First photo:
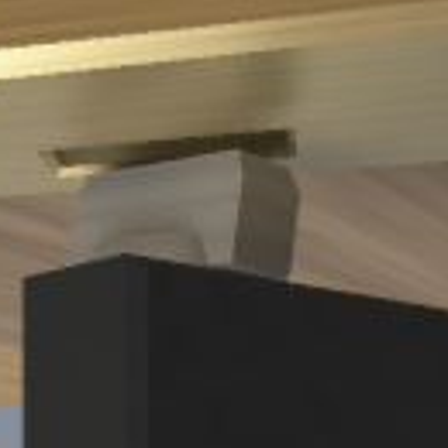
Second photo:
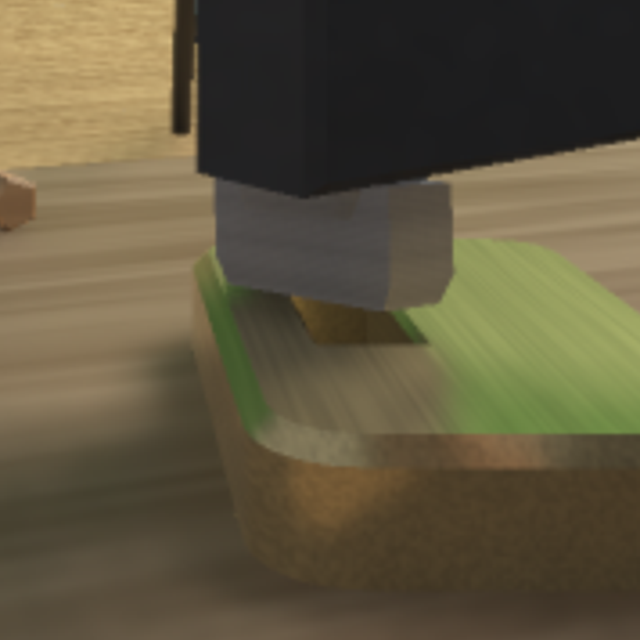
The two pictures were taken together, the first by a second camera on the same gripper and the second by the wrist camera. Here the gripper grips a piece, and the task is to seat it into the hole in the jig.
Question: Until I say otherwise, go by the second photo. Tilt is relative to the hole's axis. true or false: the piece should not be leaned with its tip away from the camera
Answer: false

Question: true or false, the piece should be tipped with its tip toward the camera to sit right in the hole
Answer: false

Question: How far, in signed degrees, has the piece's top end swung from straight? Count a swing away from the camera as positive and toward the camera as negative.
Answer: +6.8°

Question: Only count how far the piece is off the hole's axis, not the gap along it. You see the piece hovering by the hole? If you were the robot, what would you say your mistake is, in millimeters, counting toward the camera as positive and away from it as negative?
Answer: +1.7 mm

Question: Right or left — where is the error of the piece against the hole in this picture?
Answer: Left

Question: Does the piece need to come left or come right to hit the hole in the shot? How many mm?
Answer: Right, 1.4 mm
